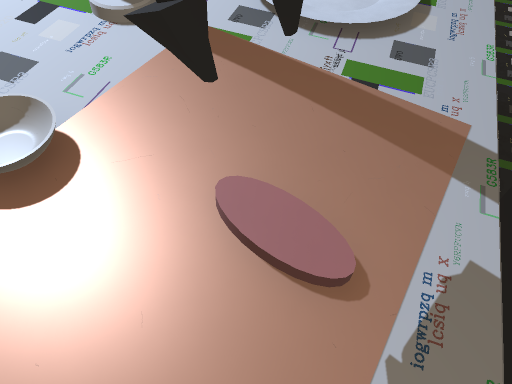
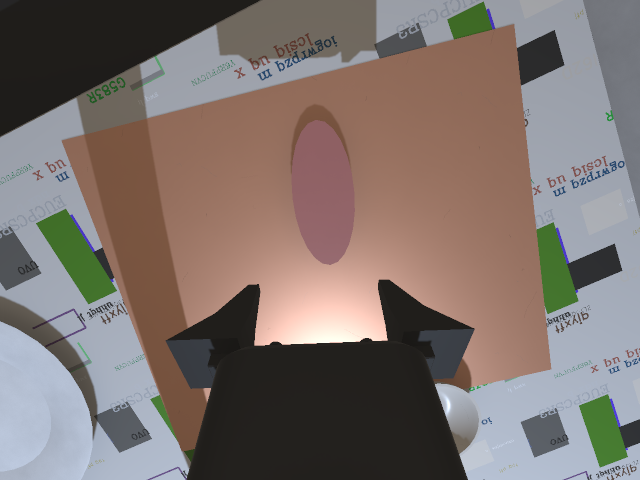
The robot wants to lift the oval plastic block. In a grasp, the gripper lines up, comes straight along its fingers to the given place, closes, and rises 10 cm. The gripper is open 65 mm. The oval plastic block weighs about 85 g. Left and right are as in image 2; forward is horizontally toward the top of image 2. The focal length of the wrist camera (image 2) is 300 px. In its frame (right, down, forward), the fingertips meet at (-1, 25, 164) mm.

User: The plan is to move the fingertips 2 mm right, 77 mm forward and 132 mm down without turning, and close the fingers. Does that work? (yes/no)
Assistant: yes

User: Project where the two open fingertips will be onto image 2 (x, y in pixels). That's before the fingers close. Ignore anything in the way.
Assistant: (284, 160) and (353, 158)
